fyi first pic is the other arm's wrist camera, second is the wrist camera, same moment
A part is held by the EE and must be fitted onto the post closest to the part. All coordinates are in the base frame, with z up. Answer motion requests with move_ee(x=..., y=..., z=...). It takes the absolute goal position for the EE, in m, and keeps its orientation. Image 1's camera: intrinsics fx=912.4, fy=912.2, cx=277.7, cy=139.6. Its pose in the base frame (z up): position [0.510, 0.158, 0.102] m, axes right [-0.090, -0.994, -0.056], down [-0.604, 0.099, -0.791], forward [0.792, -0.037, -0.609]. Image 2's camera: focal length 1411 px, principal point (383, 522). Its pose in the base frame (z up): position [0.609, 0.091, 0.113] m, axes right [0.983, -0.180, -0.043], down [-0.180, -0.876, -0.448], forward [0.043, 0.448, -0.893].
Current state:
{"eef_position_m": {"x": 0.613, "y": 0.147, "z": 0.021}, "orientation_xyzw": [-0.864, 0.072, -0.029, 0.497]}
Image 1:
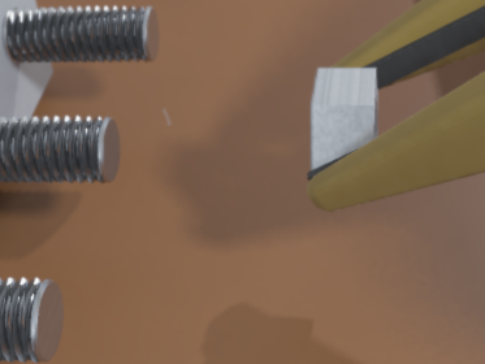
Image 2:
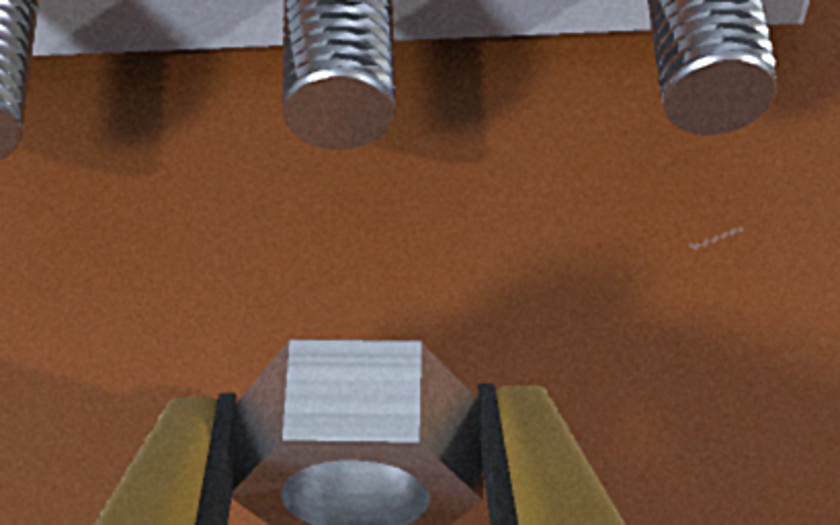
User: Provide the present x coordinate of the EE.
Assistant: 0.613 m
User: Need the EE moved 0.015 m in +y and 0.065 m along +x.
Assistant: move_ee(x=0.678, y=0.162, z=0.021)
